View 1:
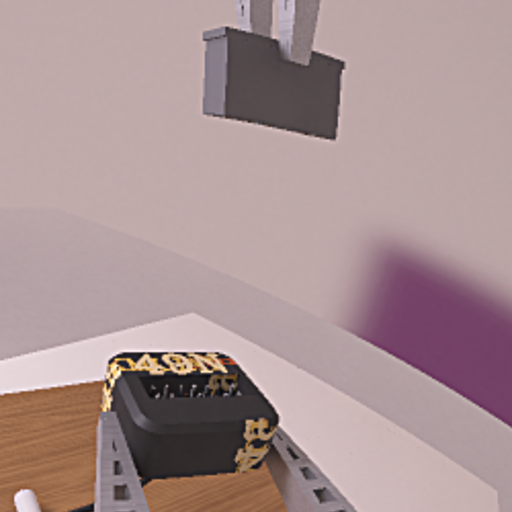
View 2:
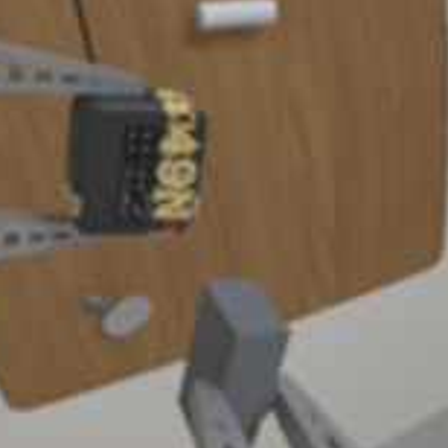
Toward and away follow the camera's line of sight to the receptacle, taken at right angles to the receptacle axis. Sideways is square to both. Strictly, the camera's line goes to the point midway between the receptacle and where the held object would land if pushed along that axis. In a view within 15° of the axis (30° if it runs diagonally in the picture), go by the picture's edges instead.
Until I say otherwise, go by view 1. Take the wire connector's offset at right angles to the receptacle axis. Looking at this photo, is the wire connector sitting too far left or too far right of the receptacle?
It's sitting too far right.
